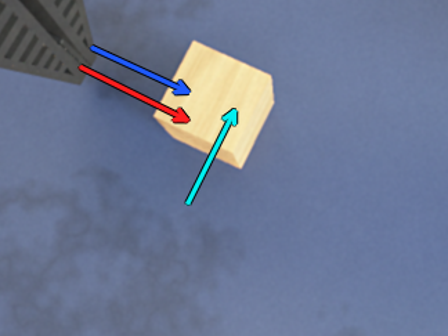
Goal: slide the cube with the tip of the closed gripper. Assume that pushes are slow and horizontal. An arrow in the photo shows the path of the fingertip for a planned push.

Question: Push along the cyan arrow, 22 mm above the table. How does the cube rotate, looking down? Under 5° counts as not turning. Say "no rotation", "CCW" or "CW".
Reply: CCW
